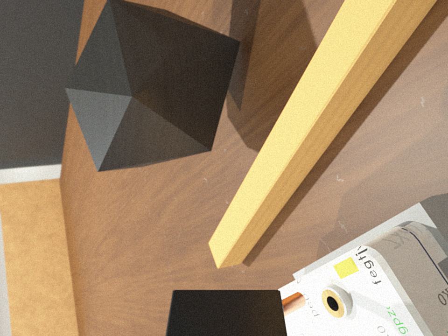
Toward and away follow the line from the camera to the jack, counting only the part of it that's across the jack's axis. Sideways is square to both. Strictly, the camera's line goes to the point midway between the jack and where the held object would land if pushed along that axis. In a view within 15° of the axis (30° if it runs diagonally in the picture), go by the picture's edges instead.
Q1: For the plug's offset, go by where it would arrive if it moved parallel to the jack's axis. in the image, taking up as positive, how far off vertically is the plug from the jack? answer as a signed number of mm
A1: +5.1 mm
